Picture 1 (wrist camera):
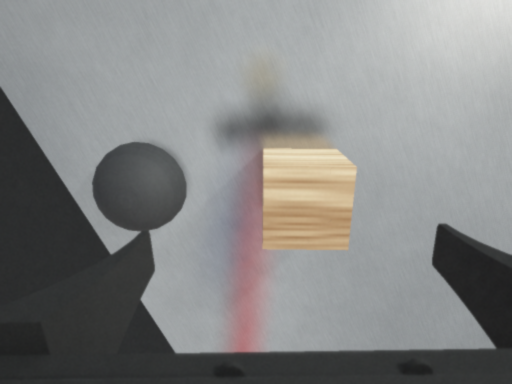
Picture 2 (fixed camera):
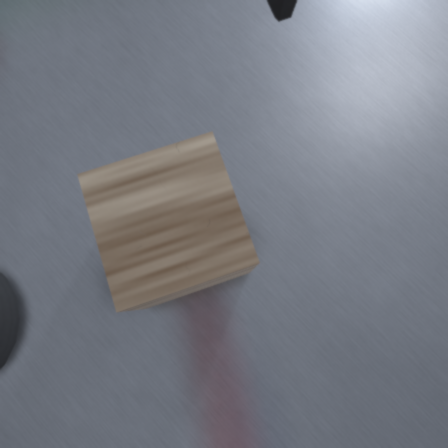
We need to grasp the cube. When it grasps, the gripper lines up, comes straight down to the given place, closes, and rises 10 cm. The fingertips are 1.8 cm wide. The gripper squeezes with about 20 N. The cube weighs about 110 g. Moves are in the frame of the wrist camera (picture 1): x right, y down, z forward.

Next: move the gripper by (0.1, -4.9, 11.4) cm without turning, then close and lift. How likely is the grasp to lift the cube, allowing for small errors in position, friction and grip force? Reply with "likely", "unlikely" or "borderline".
likely
